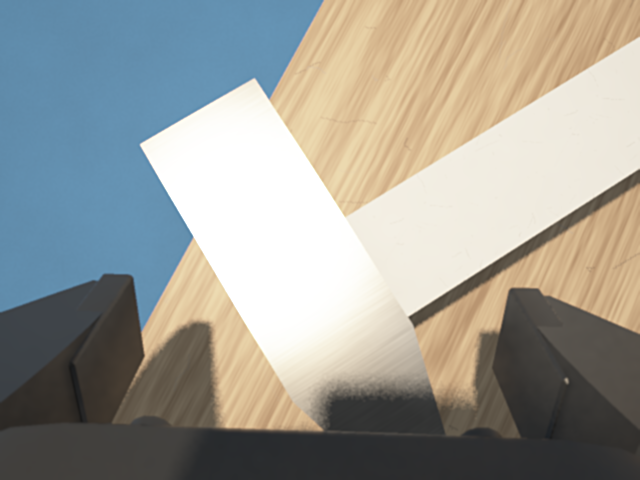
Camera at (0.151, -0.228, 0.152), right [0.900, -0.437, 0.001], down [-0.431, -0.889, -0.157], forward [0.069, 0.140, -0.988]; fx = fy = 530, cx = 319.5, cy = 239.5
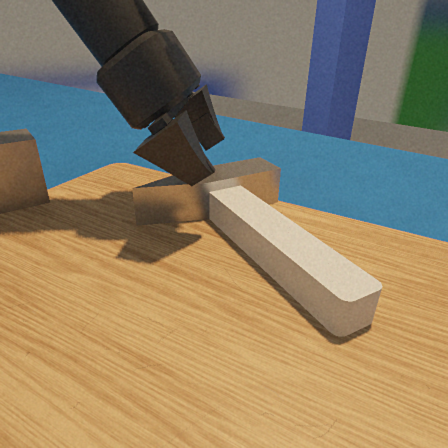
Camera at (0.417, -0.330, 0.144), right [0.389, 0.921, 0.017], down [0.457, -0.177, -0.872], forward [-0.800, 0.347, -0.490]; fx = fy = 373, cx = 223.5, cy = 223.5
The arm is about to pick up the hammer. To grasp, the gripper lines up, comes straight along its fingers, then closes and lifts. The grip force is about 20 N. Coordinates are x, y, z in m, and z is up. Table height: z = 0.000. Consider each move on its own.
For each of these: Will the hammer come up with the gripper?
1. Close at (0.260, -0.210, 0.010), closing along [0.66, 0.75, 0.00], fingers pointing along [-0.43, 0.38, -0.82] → No
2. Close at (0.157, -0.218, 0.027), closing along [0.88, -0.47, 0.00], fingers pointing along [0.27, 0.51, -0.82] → No
